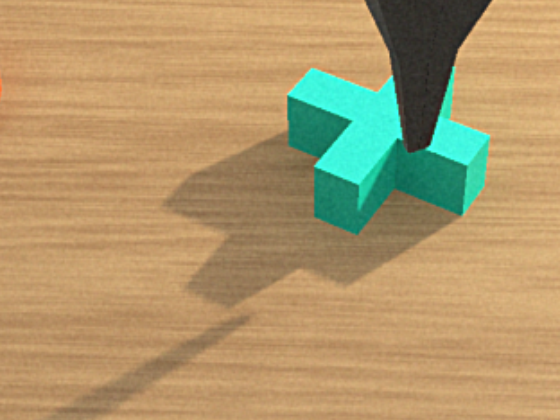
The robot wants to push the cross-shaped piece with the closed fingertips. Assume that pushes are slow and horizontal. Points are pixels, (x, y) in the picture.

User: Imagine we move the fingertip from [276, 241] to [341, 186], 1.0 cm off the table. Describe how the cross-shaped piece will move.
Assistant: It slides along with almost no turn.
